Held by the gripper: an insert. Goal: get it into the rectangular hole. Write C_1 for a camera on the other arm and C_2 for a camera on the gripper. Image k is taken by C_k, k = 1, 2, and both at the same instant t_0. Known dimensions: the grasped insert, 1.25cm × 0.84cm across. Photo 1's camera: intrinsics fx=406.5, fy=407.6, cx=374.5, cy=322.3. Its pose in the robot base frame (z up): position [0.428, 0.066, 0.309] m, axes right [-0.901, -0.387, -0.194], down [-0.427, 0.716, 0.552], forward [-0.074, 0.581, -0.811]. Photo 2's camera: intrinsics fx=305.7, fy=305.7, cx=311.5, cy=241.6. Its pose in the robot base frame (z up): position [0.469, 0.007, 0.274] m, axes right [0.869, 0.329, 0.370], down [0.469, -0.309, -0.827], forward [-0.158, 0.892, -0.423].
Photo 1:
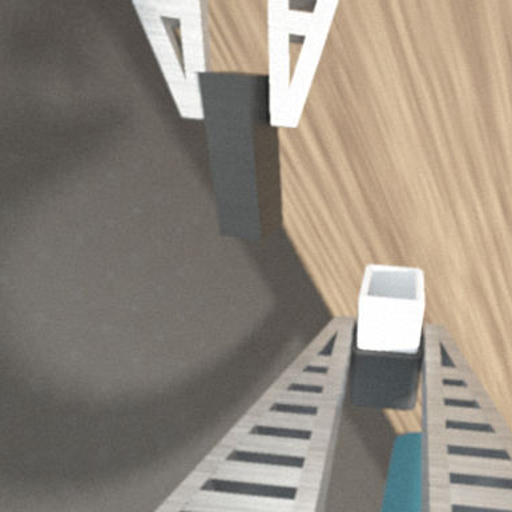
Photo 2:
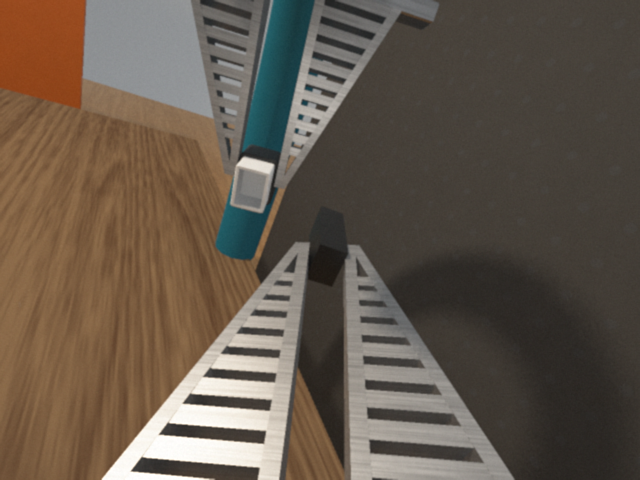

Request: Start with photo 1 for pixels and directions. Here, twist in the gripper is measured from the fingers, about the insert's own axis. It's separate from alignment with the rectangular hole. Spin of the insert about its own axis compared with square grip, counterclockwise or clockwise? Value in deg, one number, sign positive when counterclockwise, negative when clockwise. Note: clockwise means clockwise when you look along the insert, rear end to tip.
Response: -18.6

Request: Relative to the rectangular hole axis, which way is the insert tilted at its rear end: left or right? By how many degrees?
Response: 0.8° right

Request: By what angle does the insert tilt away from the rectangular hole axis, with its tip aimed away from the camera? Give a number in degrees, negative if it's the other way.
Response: 0.3

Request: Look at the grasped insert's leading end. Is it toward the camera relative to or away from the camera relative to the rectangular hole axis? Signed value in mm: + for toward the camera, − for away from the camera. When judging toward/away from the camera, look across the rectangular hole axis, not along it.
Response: -8

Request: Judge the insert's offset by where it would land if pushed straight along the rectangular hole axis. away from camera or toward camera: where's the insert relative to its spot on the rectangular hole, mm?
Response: away from camera, 8 mm

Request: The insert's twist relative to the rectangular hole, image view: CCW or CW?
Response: CW

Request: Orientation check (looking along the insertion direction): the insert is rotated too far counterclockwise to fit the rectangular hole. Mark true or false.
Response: False

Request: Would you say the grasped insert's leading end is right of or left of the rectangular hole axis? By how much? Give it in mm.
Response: 29 mm left
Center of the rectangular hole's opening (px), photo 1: (393, 282)
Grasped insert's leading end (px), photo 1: (253, 227)
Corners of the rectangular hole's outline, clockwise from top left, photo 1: (372, 266), (416, 270), (417, 300), (366, 295)
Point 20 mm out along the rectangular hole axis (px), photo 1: (401, 186)
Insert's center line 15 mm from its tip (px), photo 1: (246, 151)
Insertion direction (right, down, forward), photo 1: [-0.06, 0.84, 0.53]
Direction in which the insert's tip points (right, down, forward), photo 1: [-0.07, 0.84, 0.54]
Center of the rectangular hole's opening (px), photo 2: (249, 190)
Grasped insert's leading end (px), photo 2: (325, 224)
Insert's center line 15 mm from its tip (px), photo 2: (326, 244)
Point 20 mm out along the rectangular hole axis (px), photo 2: (237, 211)
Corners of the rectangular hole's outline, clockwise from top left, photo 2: (239, 168), (266, 175), (259, 210), (233, 203)
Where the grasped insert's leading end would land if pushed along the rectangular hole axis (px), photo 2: (325, 214)
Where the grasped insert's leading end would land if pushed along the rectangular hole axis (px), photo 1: (257, 266)

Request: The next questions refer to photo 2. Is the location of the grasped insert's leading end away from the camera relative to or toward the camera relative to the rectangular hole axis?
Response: Away

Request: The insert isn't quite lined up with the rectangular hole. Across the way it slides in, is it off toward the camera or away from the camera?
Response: away
